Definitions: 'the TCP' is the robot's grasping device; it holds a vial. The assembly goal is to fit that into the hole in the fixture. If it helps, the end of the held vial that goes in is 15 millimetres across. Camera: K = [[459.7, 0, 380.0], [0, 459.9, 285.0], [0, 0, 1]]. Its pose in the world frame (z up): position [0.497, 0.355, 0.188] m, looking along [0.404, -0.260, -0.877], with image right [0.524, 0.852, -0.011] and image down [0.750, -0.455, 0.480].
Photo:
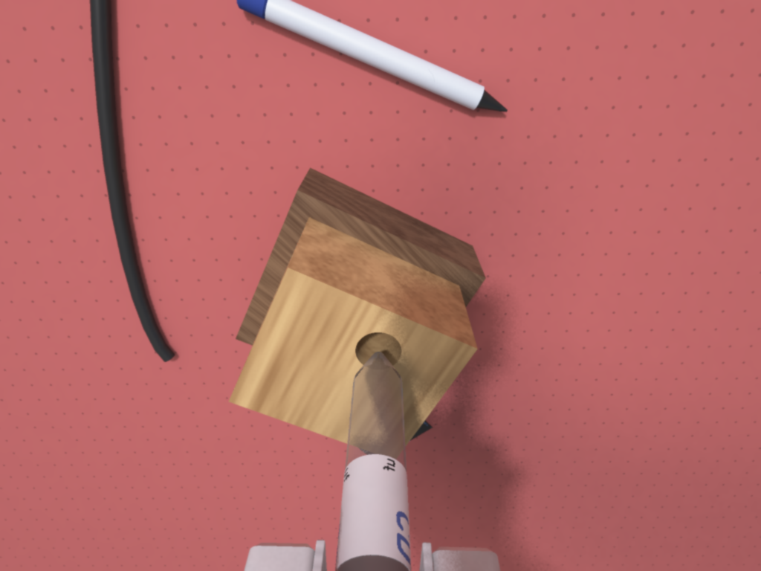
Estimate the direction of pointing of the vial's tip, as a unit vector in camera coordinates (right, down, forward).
[0.01, -0.48, 0.88]
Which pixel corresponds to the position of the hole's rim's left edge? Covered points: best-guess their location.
(355, 350)
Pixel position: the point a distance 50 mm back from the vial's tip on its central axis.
(375, 486)
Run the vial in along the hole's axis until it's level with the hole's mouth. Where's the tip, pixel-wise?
(378, 351)
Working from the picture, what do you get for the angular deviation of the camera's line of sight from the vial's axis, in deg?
37°
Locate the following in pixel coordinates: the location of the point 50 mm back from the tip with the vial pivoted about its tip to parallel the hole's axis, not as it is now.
(375, 486)
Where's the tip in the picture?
(378, 356)
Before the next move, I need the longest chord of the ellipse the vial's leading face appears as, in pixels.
11 px
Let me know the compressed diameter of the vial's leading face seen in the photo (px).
9 px
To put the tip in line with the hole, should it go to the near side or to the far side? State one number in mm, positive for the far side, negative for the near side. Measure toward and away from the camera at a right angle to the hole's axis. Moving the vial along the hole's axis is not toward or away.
0.1
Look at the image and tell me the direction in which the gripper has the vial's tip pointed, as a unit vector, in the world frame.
[0.00, 0.00, -1.00]
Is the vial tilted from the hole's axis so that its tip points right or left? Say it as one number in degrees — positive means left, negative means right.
0
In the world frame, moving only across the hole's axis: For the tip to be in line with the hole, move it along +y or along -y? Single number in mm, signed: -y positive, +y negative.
0.1
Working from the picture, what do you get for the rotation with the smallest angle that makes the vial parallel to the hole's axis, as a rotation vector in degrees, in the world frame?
[0, 0, 0]
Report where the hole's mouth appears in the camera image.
(378, 351)
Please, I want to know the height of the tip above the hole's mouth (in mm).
2.8 mm
